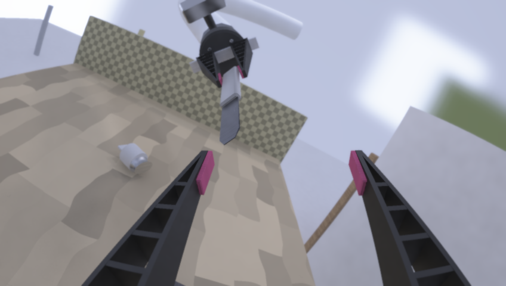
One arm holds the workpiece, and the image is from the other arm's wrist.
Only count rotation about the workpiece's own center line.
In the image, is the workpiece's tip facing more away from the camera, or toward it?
toward
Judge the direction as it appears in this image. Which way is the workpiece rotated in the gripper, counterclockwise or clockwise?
counterclockwise
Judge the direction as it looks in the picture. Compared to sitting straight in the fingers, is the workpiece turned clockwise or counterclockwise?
counterclockwise
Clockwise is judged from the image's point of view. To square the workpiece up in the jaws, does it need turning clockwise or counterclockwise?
clockwise
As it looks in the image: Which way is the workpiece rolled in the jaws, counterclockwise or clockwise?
counterclockwise
